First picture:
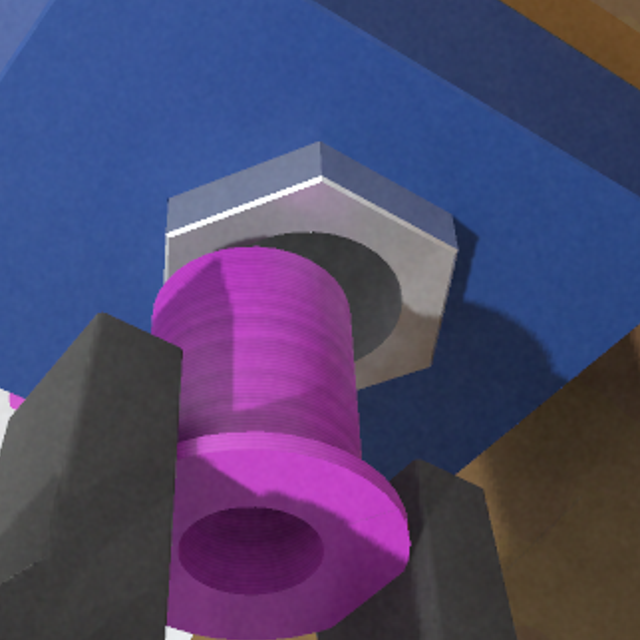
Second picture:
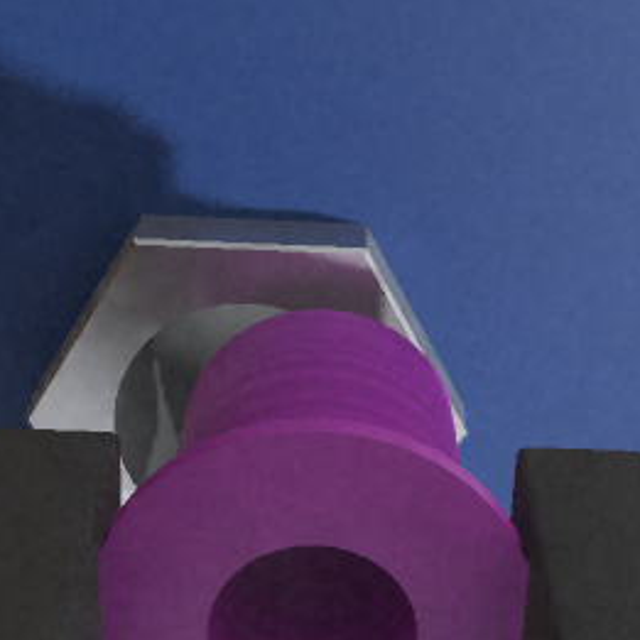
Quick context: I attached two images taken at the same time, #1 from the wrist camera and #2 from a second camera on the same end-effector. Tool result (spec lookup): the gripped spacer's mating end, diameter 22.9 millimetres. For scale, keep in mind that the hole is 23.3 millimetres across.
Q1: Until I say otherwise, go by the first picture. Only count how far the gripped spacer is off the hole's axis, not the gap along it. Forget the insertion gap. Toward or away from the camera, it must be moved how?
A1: Away from the camera

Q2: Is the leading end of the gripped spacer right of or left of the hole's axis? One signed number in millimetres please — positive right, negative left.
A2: -6.3

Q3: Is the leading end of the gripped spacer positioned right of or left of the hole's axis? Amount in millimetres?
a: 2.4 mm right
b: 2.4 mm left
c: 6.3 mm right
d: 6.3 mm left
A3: d

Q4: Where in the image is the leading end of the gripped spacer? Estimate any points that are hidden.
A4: x=251, y=320

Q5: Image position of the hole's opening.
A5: x=304, y=305

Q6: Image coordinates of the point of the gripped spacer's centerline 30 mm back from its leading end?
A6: x=250, y=538

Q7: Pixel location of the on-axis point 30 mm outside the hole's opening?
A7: x=313, y=512

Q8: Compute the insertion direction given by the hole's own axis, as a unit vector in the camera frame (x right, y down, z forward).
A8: [0.00, -0.64, 0.77]

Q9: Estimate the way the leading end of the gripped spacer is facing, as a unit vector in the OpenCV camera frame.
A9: [0.00, -0.64, 0.77]

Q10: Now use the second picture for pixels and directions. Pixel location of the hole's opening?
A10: x=247, y=427

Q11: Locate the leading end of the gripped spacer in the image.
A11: x=320, y=434

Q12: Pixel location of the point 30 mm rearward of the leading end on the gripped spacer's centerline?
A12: x=313, y=624

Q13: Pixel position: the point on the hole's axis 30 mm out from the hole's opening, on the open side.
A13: x=223, y=607

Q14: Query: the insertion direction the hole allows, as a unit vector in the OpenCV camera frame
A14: [-0.03, -0.43, 0.90]

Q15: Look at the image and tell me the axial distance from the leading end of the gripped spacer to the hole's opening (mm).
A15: 4.7 mm

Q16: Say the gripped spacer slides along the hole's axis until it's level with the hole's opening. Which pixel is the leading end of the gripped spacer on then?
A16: x=321, y=411

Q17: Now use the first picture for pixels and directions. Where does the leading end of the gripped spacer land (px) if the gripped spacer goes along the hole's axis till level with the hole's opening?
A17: x=251, y=292
